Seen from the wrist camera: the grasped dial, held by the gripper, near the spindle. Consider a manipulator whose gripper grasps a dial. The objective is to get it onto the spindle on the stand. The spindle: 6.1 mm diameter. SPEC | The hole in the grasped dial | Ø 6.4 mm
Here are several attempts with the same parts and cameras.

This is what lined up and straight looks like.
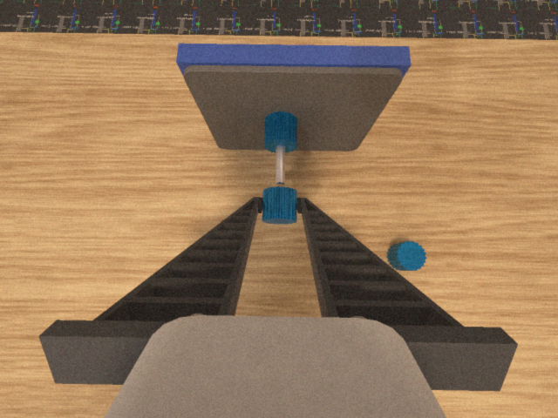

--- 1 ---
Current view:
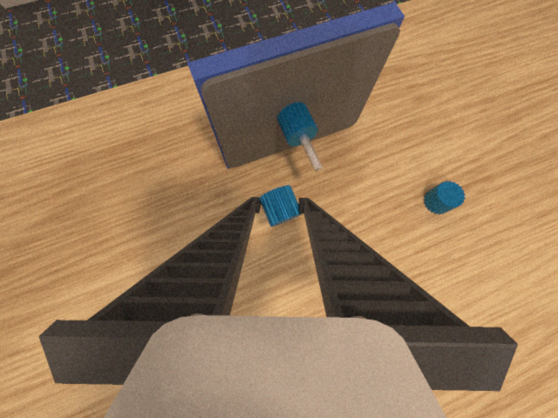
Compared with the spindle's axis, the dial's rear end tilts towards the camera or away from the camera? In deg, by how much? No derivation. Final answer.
away, 8°
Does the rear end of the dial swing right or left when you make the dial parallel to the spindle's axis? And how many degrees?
right, 1°
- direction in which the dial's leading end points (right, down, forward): [-0.38, -0.92, 0.13]
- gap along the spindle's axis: 1.7 mm

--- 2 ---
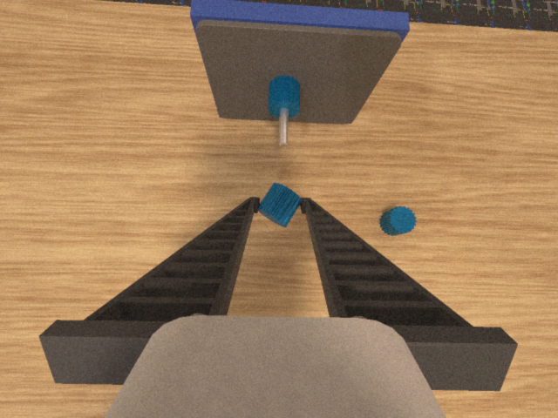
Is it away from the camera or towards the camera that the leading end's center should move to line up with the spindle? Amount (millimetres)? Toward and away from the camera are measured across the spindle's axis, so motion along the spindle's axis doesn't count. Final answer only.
away, 2.5 mm
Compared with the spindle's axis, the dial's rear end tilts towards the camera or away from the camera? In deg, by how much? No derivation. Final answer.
towards, 1°
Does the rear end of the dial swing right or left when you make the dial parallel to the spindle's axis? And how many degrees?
right, 31°
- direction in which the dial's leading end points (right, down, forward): [0.53, -0.83, 0.19]
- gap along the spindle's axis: 33.7 mm

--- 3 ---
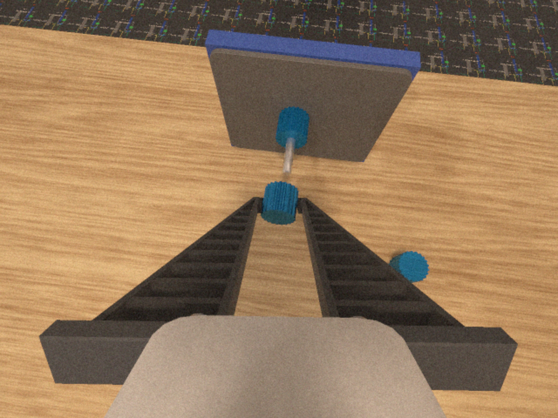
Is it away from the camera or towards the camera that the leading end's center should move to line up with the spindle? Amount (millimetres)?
towards, 1.9 mm
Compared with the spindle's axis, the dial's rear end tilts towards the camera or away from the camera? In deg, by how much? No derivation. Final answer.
towards, 6°
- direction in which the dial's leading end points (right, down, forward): [0.13, -0.88, 0.45]
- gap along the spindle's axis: 11.5 mm

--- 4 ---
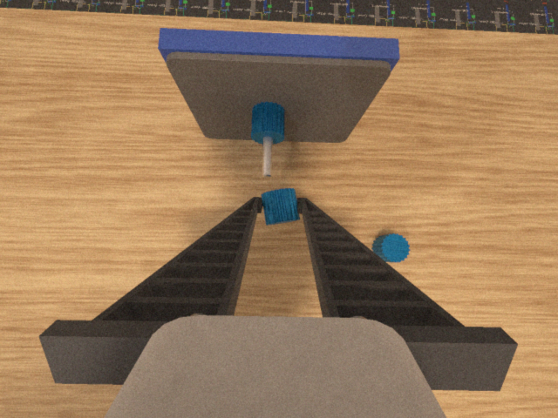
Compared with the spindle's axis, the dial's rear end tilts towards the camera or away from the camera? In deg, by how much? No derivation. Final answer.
away, 3°
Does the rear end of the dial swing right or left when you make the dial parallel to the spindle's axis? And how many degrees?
left, 10°
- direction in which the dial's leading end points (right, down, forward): [-0.16, -0.98, 0.10]
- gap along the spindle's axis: 9.4 mm

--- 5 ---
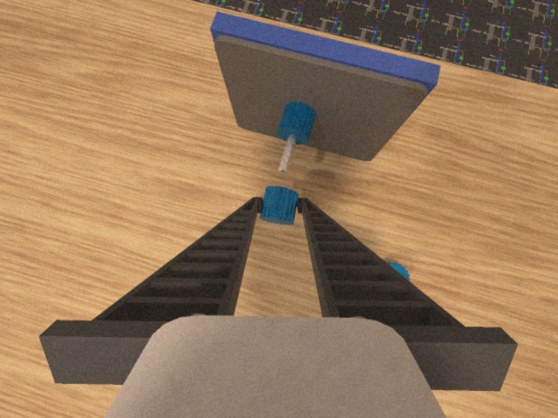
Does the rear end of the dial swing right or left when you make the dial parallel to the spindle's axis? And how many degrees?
left, 5°
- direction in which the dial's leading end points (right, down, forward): [0.19, -0.96, 0.20]
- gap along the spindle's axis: 12.2 mm

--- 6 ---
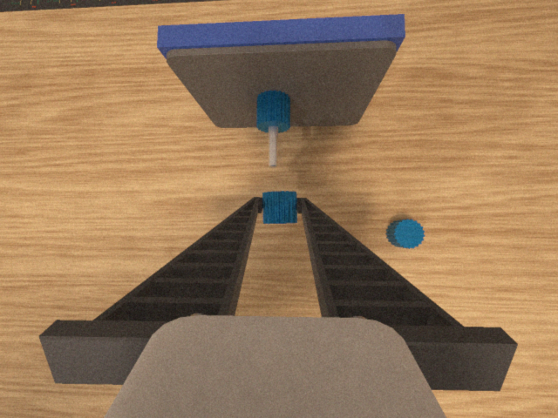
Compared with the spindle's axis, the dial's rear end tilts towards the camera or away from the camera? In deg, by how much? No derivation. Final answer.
away, 3°
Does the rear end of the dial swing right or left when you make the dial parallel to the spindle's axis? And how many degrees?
left, 2°
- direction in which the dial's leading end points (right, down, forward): [-0.03, -1.00, 0.03]
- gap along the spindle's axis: 16.6 mm

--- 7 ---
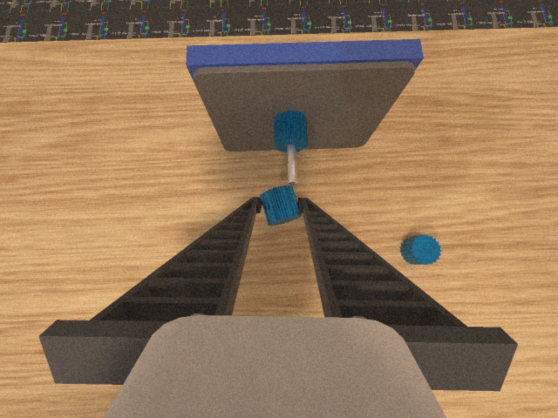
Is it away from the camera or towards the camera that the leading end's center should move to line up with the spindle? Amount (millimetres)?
towards, 1.4 mm
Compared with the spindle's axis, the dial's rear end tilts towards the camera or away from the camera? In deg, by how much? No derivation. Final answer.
away, 1°
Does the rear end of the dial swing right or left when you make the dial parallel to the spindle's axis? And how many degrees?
left, 14°
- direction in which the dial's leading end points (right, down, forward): [-0.28, -0.94, 0.20]
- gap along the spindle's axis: 3.9 mm
